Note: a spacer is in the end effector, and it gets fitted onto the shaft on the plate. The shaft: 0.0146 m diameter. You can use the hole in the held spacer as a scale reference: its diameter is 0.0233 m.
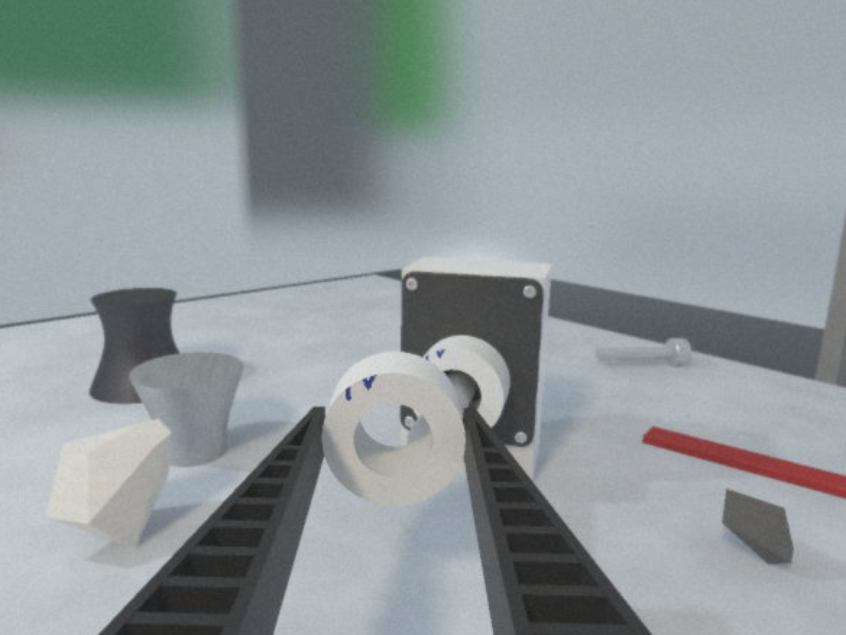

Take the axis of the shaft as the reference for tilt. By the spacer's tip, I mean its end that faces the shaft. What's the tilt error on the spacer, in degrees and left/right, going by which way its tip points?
16° left
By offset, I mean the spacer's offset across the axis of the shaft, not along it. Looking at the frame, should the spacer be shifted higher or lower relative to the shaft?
Lower
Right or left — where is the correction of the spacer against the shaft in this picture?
Right
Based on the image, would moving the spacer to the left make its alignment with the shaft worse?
Yes
